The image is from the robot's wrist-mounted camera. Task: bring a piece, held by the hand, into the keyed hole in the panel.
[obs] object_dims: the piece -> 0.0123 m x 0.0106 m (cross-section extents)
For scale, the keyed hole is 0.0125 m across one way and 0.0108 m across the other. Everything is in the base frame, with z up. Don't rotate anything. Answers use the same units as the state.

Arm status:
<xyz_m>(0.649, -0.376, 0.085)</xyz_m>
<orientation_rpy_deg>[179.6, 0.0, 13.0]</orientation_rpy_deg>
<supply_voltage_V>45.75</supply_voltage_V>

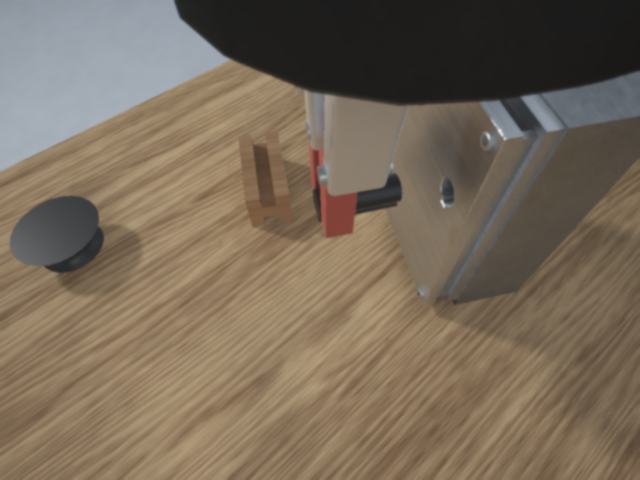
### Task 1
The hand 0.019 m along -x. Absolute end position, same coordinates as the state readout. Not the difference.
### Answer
(0.630, -0.376, 0.085)
